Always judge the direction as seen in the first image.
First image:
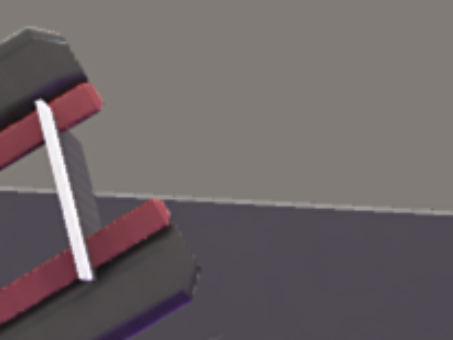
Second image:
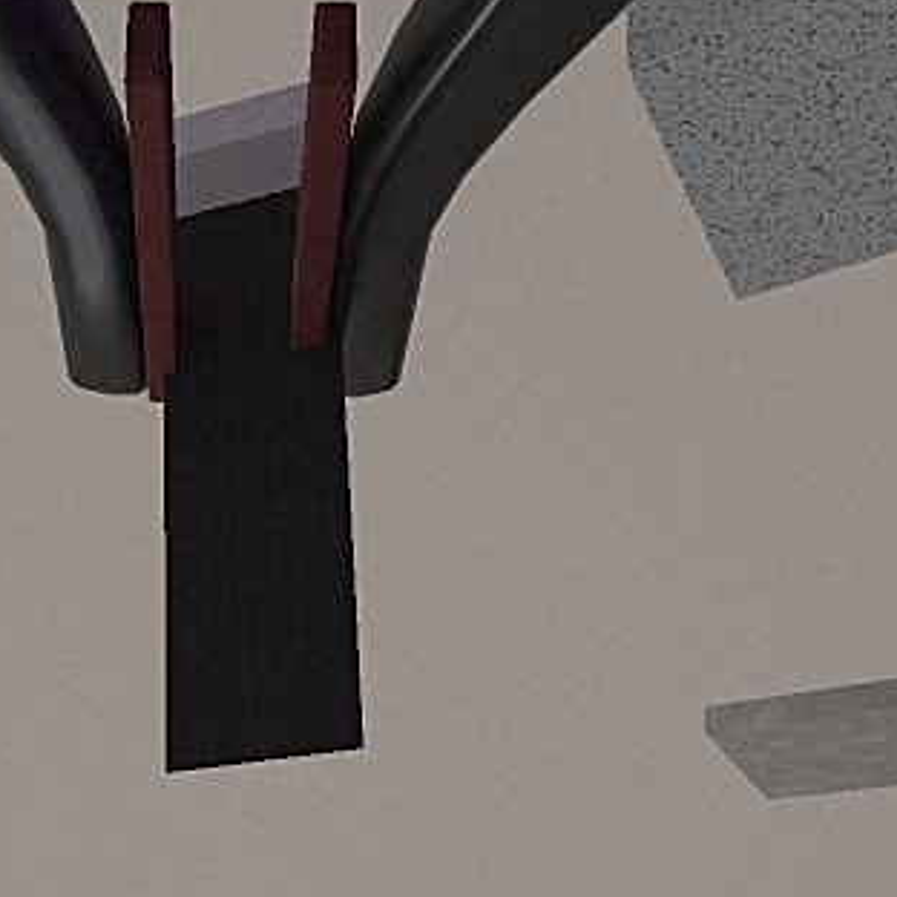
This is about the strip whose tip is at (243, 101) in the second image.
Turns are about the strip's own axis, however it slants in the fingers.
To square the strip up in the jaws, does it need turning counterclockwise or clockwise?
counterclockwise
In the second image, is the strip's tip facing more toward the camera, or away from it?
away
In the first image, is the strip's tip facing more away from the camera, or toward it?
toward
